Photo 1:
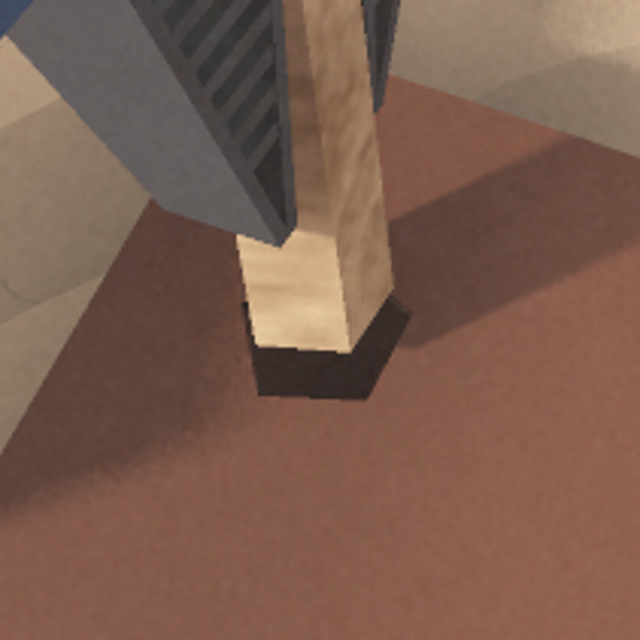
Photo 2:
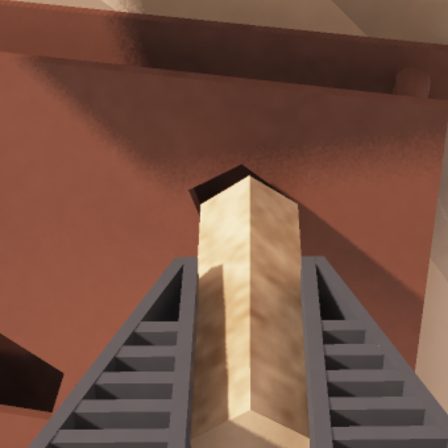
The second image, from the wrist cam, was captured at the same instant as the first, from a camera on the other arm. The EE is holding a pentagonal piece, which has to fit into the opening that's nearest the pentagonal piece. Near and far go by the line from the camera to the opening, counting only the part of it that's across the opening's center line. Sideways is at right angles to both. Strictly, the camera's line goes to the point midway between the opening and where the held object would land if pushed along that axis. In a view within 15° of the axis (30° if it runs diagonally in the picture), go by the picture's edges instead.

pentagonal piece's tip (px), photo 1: [314, 299]
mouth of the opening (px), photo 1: [323, 332]
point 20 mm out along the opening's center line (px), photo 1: [280, 215]
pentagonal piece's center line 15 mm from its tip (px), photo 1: [296, 182]
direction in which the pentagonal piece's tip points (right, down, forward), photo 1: [-0.06, 0.61, 0.79]
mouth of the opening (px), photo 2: [242, 211]
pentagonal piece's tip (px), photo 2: [249, 216]
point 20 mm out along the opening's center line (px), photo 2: [209, 304]
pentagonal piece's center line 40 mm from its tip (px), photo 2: [250, 438]
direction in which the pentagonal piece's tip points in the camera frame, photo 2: [-0.03, -0.58, 0.81]
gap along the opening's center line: 2.5 mm
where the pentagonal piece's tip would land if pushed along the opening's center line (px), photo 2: [253, 206]
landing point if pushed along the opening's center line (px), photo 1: [319, 313]
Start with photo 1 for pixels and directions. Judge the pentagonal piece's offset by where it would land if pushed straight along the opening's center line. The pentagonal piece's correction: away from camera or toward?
Toward the camera.
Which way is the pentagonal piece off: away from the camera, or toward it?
away
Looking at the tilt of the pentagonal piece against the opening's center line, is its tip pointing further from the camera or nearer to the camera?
nearer
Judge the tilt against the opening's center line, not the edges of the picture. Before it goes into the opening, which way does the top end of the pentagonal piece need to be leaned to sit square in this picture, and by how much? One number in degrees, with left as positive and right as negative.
8°
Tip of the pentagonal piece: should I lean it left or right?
Right.
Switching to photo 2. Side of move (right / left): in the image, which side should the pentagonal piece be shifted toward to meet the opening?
Left
